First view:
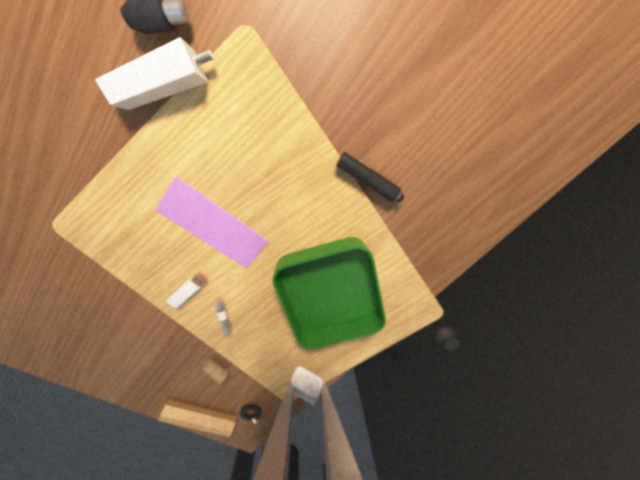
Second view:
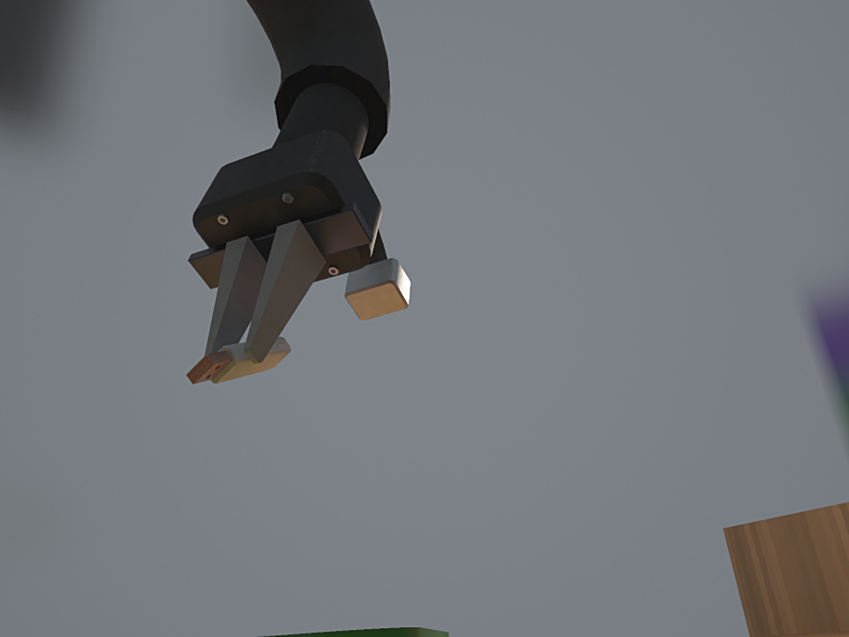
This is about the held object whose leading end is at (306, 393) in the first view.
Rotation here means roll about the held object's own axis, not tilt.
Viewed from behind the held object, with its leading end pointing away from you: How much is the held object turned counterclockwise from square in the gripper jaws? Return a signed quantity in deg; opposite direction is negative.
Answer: -27

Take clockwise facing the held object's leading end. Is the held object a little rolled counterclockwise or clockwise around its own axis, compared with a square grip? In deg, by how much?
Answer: 27° counterclockwise

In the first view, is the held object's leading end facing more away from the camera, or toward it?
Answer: Away
